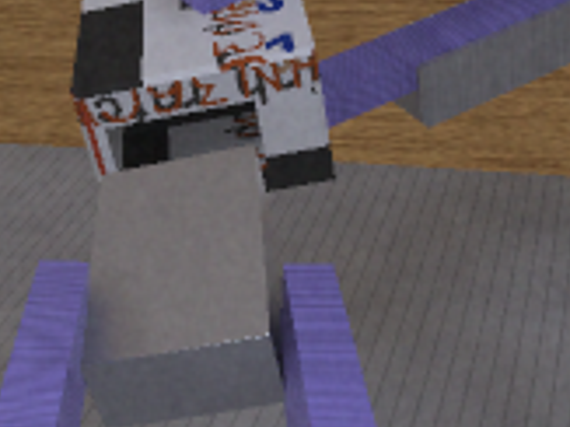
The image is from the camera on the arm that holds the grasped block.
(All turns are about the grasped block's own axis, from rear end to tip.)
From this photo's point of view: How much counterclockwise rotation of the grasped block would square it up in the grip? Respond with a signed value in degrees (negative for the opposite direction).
-14
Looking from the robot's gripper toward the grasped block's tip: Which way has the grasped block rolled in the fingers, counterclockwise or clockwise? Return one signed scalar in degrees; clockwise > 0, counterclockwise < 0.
-14
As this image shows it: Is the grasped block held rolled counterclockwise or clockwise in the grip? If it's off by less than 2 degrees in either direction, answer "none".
counterclockwise
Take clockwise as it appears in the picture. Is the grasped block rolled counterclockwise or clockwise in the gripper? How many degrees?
14 degrees counterclockwise
